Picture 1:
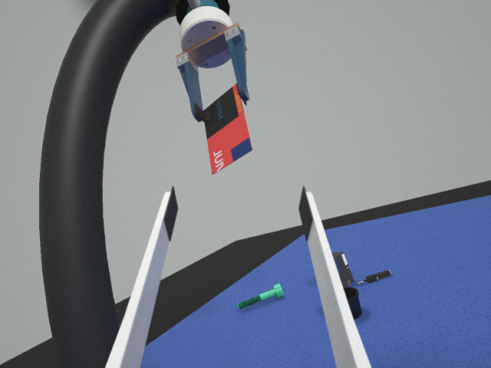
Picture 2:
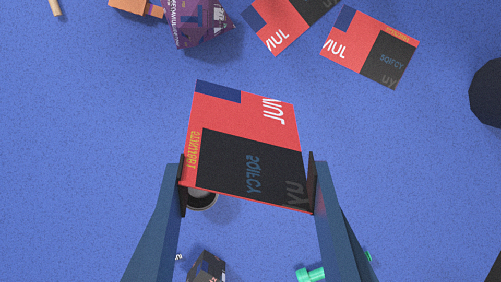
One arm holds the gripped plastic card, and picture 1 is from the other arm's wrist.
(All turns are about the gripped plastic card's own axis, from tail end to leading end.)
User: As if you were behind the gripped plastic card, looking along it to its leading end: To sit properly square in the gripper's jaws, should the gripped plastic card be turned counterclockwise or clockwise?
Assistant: Counterclockwise

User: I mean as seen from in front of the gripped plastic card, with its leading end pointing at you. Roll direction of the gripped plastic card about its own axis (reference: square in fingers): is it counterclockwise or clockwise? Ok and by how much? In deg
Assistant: 18 degrees counterclockwise

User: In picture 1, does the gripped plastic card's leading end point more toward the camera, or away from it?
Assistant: Toward
